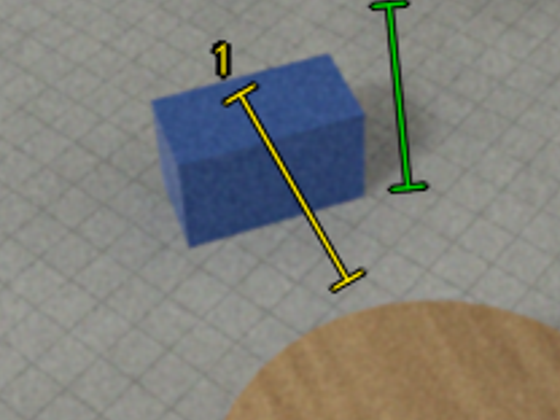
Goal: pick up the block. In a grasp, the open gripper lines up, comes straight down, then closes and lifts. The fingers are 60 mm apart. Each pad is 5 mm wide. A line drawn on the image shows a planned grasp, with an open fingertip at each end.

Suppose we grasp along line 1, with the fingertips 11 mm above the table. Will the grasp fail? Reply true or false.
false
